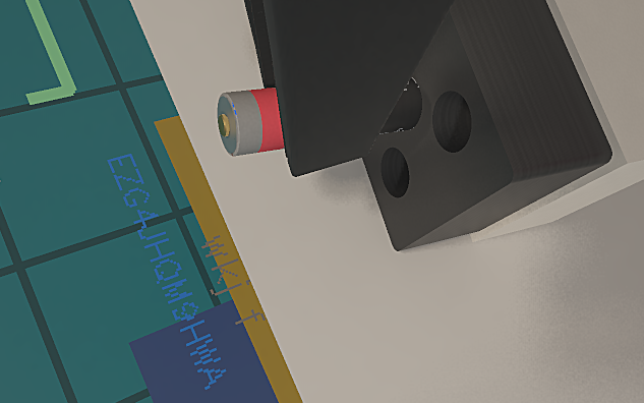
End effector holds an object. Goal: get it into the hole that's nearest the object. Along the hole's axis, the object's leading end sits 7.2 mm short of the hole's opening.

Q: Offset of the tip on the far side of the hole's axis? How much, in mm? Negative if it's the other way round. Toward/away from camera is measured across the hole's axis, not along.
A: 8.5
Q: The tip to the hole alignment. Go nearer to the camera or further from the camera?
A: Nearer
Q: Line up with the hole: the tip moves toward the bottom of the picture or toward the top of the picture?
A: Down
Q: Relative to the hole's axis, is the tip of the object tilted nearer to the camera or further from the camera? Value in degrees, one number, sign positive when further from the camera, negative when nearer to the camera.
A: 1
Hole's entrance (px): [451, 122]
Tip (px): [406, 102]
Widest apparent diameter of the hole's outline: 62 px
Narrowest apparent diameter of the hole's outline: 39 px
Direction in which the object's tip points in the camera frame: [0.89, -0.21, 0.41]
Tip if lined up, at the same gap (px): [428, 125]
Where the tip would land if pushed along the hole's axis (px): [428, 99]
